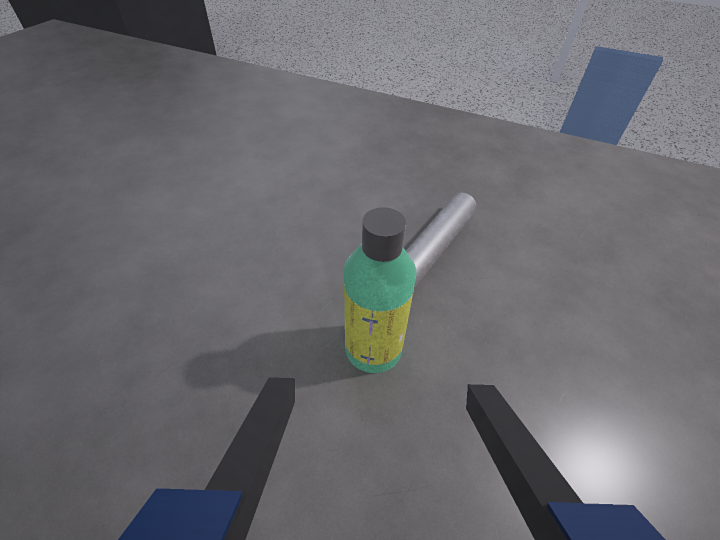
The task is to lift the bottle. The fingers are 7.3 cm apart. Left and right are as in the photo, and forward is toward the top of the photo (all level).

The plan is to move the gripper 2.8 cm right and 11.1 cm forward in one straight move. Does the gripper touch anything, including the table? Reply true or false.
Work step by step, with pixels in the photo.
Path of the gripper's tip: [380, 391] to [419, 220]
Height above the table: 16.2 cm to 16.2 cm
Nothing is in the way.
Answer: false

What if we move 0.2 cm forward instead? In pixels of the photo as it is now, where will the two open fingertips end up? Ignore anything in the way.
[296, 383] and [464, 389]
